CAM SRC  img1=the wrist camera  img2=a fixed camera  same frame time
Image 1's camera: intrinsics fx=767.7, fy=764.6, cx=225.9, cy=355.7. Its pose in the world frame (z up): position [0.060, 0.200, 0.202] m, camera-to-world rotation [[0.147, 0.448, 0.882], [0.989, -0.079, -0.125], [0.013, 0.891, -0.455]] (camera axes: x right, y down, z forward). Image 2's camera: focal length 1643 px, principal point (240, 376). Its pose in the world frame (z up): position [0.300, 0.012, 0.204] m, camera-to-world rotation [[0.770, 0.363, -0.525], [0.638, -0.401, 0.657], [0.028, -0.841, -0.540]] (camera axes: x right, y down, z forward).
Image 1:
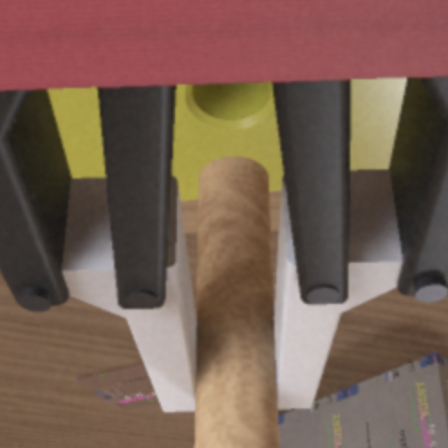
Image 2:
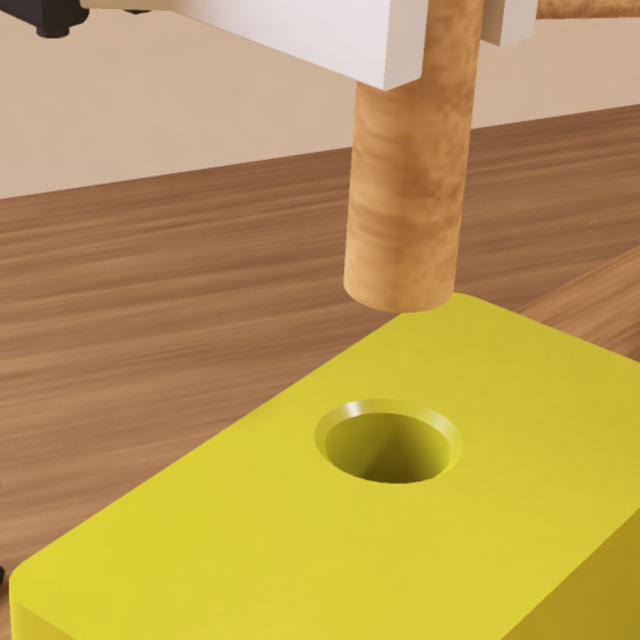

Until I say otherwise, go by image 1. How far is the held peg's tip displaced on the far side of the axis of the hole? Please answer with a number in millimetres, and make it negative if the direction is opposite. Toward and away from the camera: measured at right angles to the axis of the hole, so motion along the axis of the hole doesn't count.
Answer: -0.9

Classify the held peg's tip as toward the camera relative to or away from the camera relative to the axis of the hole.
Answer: Toward

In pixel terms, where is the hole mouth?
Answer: (231, 96)

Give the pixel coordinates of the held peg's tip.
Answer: (233, 180)

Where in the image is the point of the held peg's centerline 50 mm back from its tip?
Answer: (236, 386)

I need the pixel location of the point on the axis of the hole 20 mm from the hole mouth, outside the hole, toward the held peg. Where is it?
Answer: (233, 161)

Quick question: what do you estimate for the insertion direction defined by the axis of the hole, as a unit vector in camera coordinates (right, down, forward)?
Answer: [-0.01, -0.89, 0.45]

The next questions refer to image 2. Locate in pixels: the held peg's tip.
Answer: (398, 284)

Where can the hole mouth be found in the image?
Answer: (388, 439)

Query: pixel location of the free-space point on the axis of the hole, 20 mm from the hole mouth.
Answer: (399, 324)

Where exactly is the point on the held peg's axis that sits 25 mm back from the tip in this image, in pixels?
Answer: (412, 120)

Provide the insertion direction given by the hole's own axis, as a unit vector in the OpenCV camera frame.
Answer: [-0.03, 0.84, 0.54]

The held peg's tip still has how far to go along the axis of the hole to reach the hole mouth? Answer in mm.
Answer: 26.0 mm

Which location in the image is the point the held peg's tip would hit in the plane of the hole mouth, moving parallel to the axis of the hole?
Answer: (384, 436)

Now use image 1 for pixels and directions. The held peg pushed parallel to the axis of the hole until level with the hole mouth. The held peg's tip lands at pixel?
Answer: (231, 93)

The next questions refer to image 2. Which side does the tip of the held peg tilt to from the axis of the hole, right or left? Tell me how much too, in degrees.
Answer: 0°
